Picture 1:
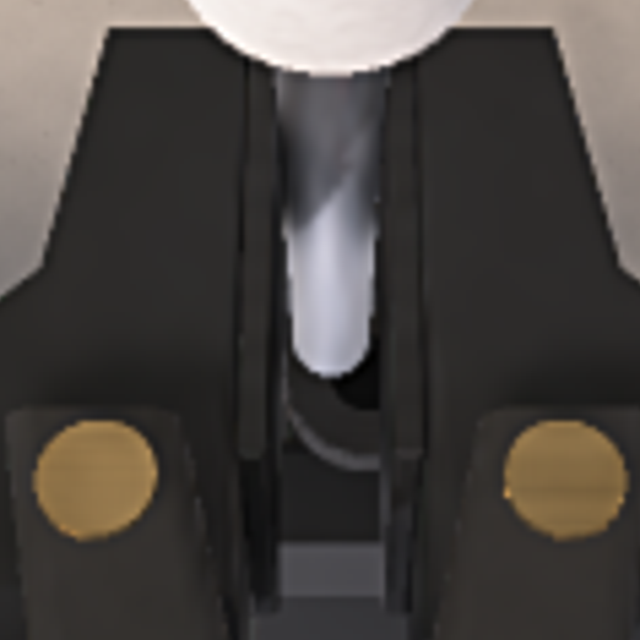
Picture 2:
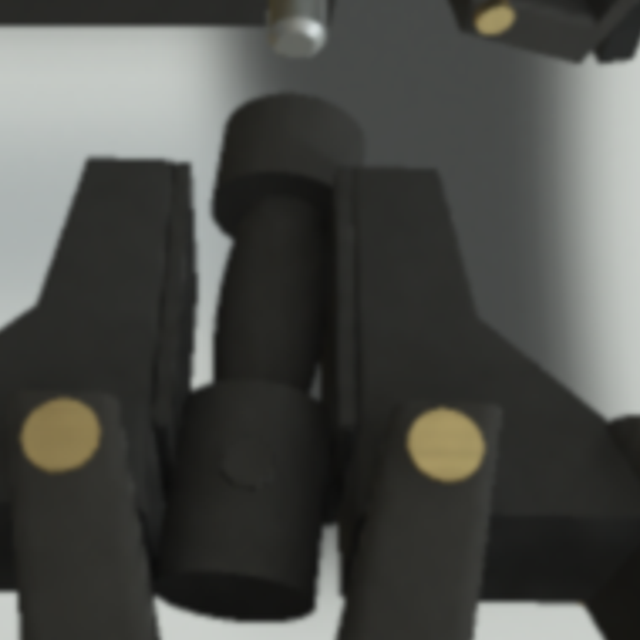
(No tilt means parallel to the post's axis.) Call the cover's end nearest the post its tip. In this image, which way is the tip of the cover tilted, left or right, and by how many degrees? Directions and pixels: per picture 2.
Right, 5 degrees
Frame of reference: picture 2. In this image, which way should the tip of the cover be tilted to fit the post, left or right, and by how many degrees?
Left, 5 degrees
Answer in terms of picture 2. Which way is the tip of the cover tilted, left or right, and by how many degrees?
Right, 5 degrees
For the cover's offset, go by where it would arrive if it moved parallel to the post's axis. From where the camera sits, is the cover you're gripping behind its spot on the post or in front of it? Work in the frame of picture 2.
Behind
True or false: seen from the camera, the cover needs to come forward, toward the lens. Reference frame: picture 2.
True
